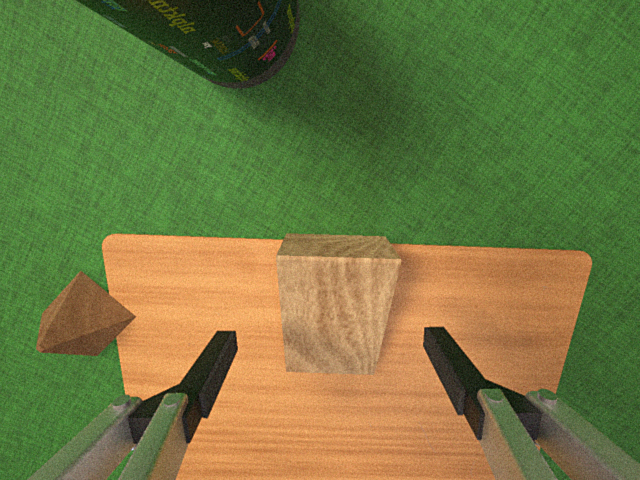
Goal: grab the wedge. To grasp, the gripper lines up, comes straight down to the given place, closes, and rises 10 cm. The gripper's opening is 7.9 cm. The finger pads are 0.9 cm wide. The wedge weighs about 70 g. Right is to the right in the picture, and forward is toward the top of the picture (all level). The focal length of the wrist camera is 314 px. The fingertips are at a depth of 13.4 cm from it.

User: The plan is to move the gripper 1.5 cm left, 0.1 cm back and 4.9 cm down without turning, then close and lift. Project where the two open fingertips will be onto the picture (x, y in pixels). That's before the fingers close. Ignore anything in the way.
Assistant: [235, 291] and [371, 289]

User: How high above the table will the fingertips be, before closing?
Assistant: 1.0 cm

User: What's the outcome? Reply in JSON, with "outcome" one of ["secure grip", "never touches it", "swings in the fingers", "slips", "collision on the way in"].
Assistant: {"outcome": "collision on the way in"}
